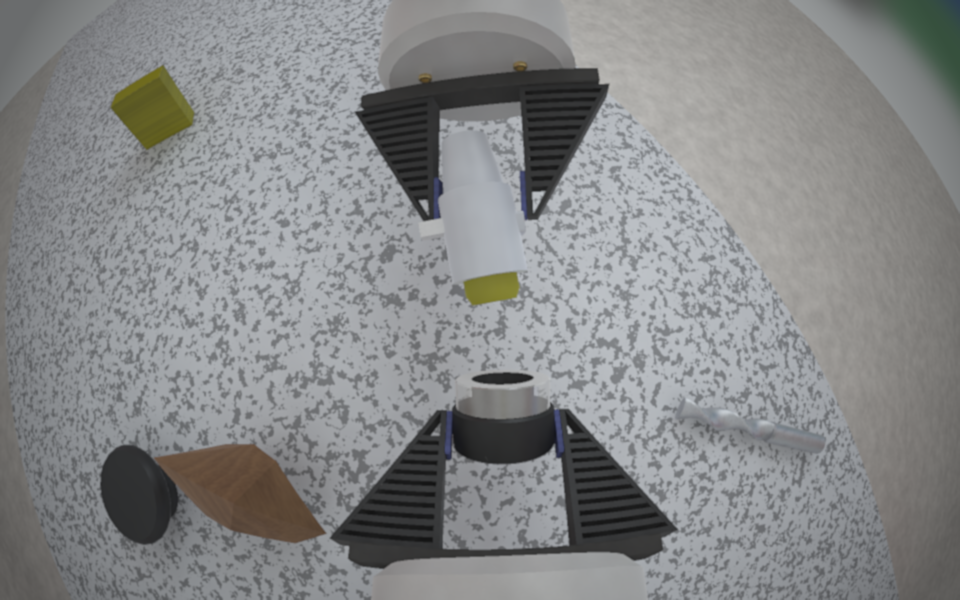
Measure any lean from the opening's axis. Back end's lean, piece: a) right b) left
b
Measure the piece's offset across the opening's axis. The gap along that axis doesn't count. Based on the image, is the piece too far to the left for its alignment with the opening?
Yes
